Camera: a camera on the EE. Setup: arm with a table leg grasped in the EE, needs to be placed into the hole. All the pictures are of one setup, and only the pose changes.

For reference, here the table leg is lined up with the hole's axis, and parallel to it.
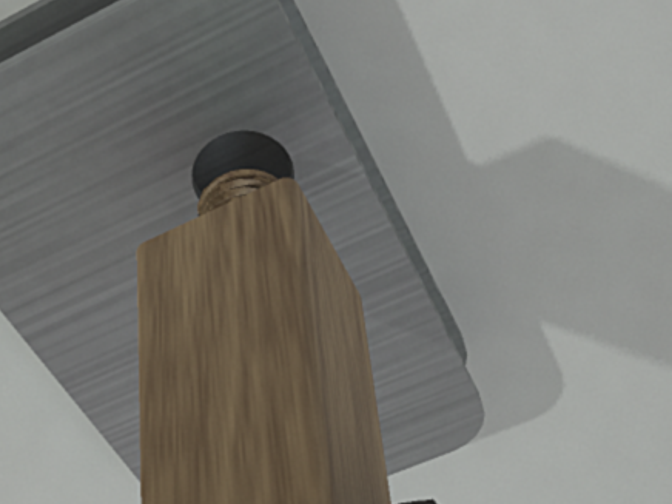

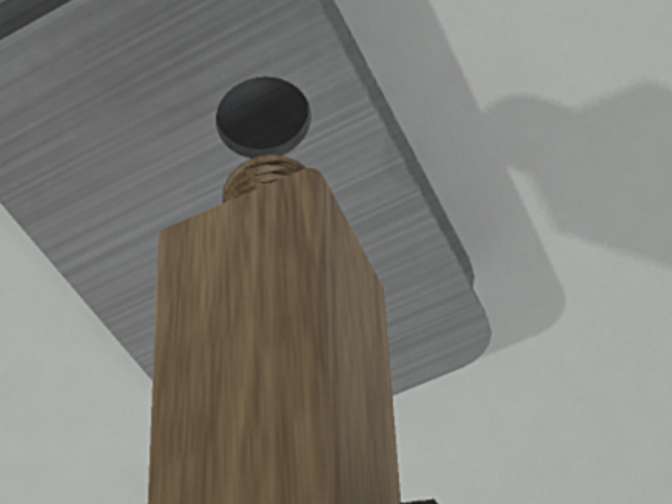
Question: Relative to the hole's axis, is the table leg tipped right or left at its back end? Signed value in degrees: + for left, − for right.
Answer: 3
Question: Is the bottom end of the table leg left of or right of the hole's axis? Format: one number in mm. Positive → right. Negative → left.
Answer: 0
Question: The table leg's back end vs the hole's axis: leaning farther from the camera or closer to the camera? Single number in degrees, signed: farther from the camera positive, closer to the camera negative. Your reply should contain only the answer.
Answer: -3
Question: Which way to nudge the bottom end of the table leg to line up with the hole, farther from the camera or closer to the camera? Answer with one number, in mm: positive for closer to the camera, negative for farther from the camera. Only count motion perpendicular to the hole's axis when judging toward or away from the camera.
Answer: -5
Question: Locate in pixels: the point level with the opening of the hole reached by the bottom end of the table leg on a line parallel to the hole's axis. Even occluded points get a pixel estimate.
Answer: [259, 96]
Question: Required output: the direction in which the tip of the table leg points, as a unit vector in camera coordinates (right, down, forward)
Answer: [0.01, -0.67, 0.74]

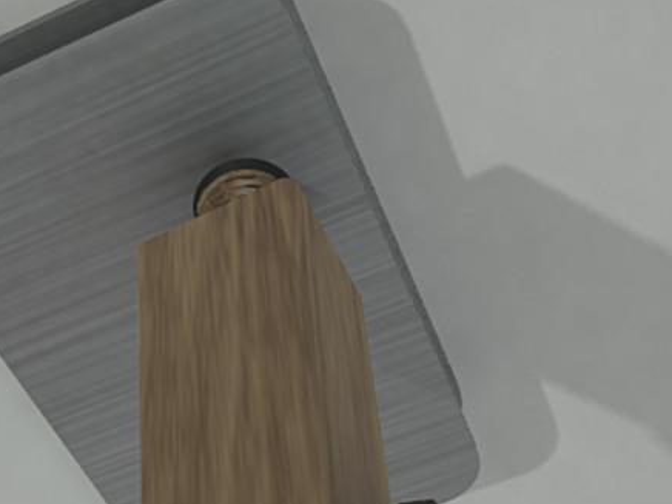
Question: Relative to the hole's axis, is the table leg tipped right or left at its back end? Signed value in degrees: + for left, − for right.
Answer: 0
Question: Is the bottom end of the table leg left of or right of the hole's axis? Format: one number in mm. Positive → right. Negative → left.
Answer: 0
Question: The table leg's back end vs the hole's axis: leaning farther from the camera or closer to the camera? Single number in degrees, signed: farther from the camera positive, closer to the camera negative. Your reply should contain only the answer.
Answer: 2
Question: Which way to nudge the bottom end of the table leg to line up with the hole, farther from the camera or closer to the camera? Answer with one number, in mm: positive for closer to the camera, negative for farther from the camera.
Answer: 0
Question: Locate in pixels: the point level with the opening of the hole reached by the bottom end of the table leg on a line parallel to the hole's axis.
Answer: [245, 206]
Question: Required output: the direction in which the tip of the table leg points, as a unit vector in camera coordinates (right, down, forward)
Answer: [-0.04, -0.64, 0.76]

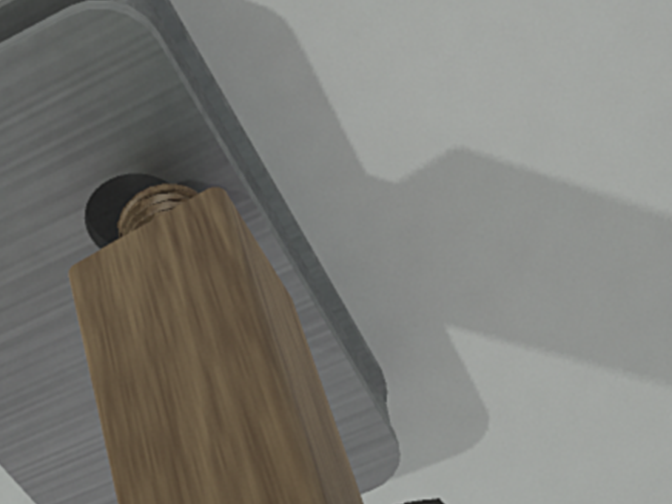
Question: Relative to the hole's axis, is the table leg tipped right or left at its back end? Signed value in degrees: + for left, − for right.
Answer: -9
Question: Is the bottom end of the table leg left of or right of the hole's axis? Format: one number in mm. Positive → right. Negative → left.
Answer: 5
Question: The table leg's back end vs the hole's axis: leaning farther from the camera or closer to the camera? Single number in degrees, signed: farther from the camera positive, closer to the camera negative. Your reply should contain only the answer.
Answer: -2
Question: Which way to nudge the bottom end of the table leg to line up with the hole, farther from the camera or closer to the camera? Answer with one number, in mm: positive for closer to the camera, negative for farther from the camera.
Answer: -1
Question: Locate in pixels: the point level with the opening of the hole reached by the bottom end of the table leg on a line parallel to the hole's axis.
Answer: [165, 212]
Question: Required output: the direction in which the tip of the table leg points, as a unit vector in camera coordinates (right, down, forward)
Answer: [-0.19, -0.61, 0.76]

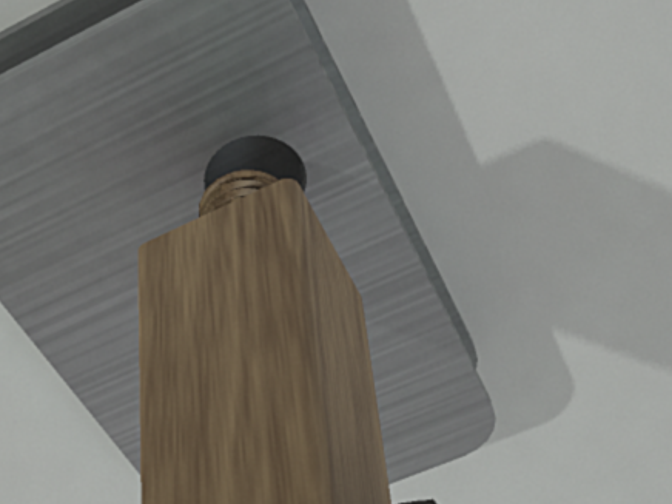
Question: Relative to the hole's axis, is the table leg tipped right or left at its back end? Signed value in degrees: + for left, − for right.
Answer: 0
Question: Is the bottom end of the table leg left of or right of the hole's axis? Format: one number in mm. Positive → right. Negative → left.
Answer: -2
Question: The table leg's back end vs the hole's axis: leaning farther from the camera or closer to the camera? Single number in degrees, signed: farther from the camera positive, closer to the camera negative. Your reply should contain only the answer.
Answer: 0
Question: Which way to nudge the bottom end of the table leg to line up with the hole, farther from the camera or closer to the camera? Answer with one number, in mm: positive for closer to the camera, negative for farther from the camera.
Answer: 0
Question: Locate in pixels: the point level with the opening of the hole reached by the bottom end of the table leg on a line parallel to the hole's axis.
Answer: [244, 180]
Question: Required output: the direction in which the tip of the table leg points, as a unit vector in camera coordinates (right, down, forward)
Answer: [-0.04, -0.64, 0.77]

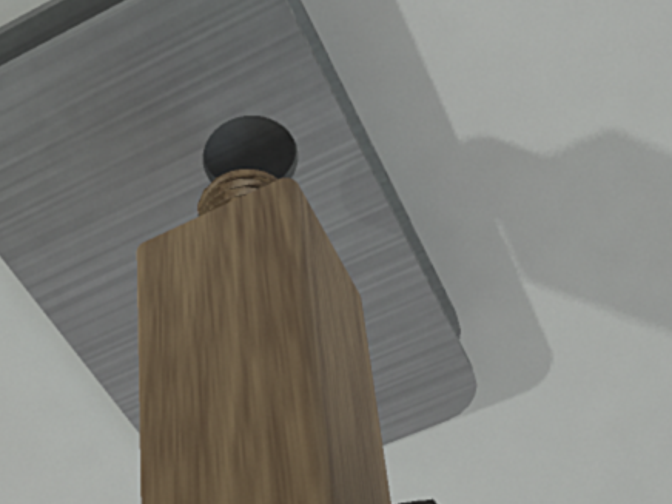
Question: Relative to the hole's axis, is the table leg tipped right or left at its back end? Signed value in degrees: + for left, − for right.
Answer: 0
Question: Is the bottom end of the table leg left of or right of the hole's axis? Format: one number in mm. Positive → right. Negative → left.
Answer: -2
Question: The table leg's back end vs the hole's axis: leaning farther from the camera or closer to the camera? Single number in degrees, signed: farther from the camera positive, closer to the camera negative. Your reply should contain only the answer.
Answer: 0
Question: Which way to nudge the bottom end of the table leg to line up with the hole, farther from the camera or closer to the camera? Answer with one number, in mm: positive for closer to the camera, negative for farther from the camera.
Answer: -5
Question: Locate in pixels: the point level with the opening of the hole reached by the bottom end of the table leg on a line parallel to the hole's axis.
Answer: [239, 132]
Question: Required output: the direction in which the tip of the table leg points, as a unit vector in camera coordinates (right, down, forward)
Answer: [-0.04, -0.64, 0.76]

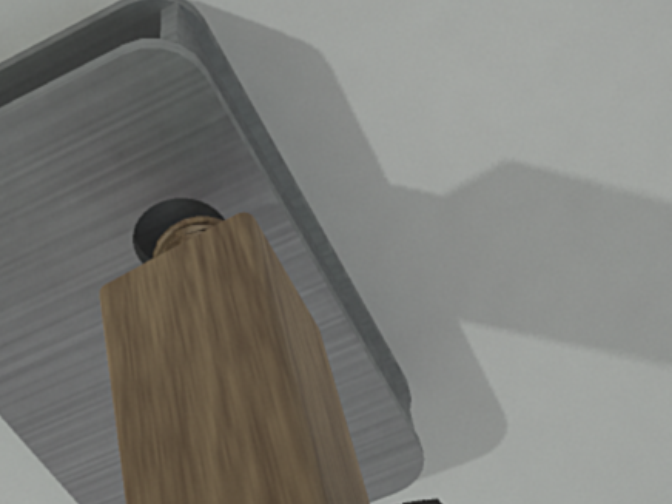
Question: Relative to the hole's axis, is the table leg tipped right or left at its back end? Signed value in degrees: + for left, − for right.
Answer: -5
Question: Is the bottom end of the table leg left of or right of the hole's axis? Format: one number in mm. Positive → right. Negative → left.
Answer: 3
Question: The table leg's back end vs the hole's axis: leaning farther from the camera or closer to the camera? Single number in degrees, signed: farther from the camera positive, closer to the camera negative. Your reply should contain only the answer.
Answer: -7
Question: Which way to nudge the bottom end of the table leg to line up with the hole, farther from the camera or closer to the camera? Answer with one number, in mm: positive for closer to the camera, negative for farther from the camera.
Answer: -5
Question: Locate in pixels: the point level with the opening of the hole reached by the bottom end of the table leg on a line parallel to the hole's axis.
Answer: [199, 218]
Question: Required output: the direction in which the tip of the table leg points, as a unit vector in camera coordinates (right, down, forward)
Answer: [-0.13, -0.55, 0.83]

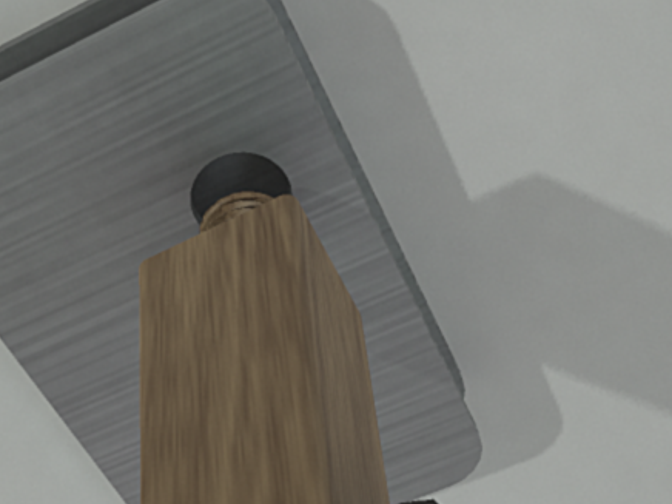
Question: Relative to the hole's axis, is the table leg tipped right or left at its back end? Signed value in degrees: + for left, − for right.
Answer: 0
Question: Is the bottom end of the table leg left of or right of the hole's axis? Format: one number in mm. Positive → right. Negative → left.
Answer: 1
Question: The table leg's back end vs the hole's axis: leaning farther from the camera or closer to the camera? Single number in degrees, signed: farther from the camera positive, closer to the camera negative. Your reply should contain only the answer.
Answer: 0
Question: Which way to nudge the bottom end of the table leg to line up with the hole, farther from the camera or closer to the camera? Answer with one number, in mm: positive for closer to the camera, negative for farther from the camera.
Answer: 2
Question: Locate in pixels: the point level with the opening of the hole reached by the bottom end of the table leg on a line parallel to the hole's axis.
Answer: [245, 208]
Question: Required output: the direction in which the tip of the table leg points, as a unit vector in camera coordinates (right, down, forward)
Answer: [-0.04, -0.60, 0.80]
